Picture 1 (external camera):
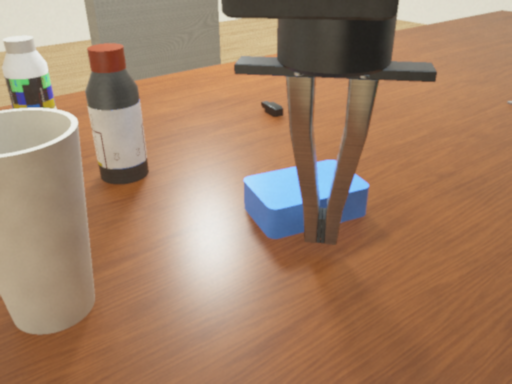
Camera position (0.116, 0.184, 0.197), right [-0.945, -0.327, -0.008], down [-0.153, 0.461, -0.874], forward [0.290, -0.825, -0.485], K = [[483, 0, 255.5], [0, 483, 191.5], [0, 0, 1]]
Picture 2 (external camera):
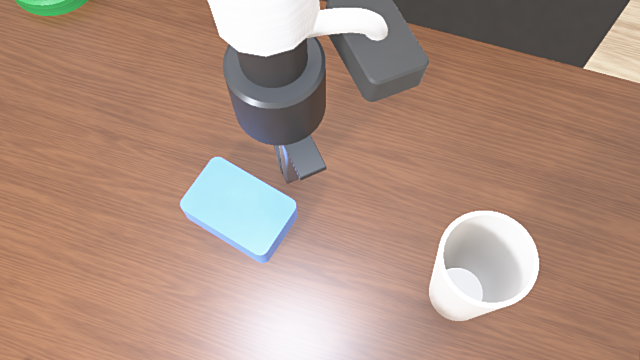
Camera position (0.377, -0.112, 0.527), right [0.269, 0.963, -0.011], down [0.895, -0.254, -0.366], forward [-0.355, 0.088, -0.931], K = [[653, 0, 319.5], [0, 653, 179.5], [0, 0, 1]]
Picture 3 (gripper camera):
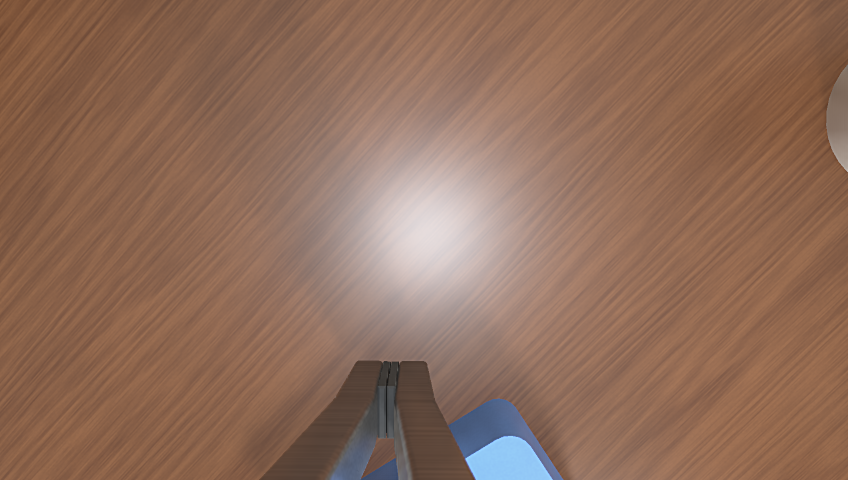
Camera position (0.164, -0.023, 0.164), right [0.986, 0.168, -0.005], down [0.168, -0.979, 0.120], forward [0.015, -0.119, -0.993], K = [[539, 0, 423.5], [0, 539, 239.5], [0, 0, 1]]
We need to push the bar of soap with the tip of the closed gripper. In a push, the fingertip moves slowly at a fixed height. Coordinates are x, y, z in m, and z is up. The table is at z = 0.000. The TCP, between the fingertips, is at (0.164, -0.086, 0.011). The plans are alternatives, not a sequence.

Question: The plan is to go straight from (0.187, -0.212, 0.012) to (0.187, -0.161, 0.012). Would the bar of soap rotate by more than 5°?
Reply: Yes

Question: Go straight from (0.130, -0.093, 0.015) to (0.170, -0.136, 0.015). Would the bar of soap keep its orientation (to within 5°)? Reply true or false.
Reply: false

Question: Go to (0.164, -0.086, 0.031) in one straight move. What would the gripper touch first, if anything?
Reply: Nothing

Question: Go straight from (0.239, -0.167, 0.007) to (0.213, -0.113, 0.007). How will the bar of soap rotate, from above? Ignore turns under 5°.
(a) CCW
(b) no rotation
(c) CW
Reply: a

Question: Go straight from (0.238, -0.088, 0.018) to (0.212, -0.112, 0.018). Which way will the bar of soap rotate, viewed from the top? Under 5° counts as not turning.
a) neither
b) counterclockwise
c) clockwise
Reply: a

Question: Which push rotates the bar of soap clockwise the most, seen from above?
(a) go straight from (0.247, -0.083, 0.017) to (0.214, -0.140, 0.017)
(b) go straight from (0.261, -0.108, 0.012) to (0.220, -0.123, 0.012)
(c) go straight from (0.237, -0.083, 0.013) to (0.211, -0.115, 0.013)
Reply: (a)
